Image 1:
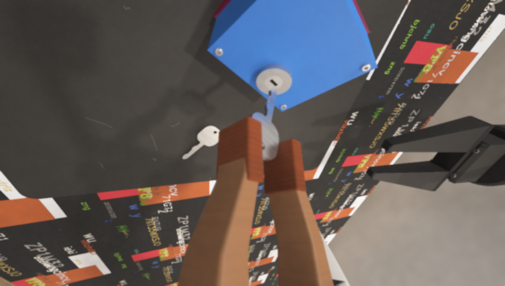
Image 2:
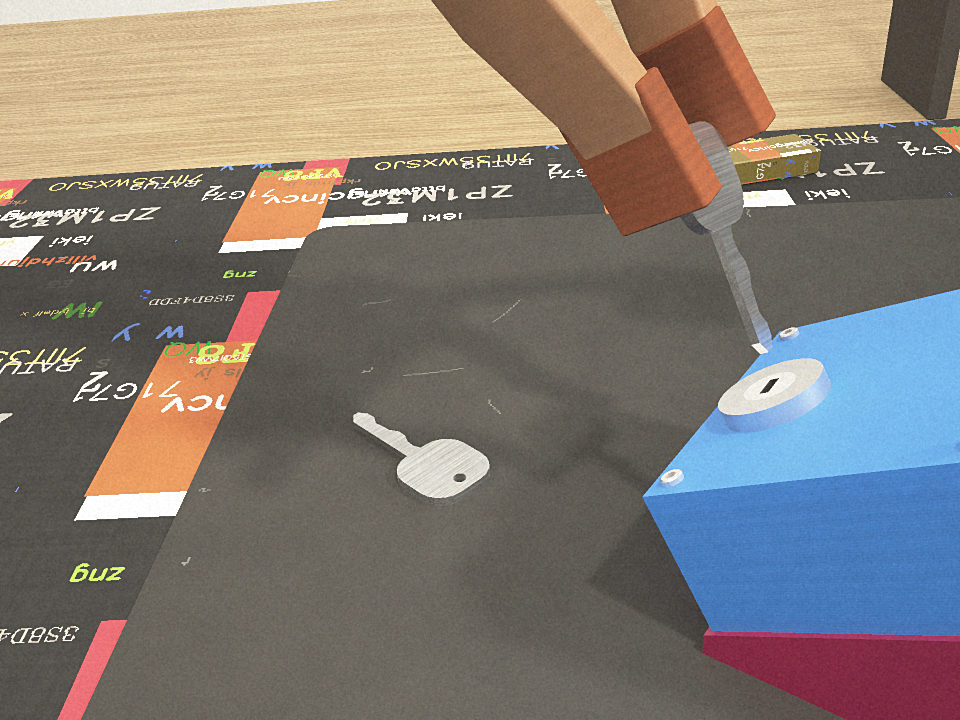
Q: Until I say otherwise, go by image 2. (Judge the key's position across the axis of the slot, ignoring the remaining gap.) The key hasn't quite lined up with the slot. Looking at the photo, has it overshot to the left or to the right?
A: It has overshot to the right.
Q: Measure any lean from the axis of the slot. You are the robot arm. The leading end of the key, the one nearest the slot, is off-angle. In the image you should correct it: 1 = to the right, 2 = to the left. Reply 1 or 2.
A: 1
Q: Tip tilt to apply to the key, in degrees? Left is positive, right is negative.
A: -5°
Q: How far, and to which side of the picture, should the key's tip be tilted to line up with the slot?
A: 5° to the right
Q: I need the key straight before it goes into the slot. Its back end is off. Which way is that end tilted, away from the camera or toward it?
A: Away from the camera.
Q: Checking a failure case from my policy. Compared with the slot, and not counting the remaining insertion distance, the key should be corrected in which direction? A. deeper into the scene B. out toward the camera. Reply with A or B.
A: B
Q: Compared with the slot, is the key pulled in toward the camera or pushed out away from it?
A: Pushed out
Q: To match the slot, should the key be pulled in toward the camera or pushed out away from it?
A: Pulled in
